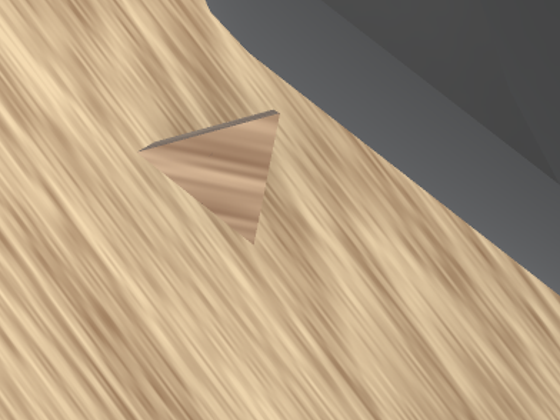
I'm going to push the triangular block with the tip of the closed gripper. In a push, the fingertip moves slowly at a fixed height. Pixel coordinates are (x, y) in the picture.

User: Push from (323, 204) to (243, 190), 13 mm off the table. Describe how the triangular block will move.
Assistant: It slides, and turns clockwise by about 30° (seen from above).
